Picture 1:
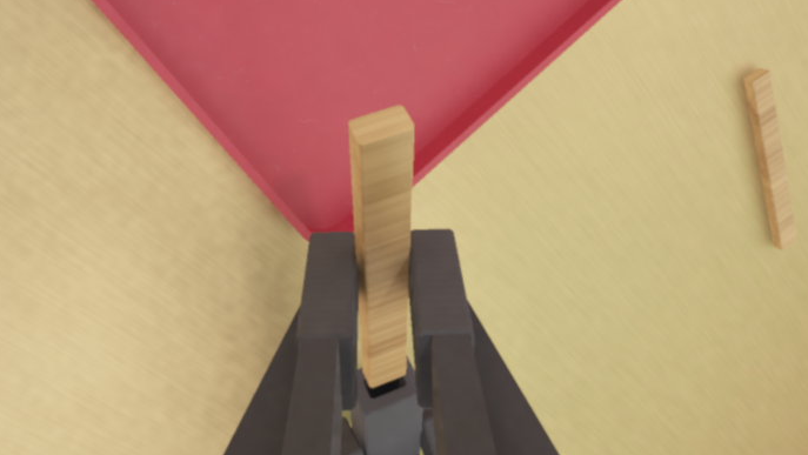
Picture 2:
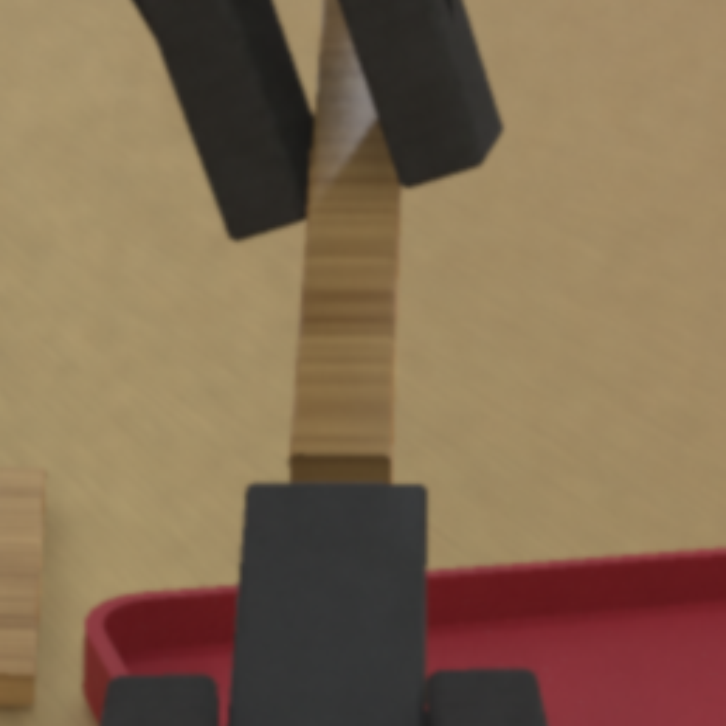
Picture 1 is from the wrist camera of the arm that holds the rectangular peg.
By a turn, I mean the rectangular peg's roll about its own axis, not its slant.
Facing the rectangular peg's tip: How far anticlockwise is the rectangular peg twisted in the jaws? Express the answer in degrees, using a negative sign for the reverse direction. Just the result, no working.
-21
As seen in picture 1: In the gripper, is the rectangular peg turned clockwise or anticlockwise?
anticlockwise
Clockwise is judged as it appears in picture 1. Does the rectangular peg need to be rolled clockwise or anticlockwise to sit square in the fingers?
clockwise
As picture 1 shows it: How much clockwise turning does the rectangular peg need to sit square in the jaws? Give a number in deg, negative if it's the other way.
+21
